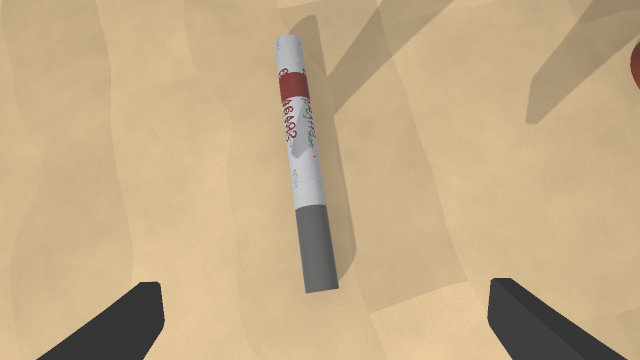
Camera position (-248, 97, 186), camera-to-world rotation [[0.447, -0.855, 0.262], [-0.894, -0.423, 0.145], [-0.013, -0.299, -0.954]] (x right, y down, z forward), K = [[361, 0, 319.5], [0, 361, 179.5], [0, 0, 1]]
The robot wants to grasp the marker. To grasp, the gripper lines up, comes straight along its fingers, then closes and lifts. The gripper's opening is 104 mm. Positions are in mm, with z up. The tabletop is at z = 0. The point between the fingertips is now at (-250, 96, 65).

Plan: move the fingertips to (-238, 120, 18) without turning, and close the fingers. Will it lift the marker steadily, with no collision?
No

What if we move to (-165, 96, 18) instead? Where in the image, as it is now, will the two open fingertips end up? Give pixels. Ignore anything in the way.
(296, 141) and (503, 138)

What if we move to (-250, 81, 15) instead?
(239, 316) and (473, 313)

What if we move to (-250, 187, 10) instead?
(59, 214) and (265, 211)

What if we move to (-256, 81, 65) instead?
(191, 345) and (529, 342)

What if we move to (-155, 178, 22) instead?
(168, 61) and (362, 57)

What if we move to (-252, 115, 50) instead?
(134, 283) and (419, 280)

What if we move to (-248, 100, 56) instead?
(167, 290) and (468, 287)

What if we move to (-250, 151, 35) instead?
(85, 239) and (332, 236)
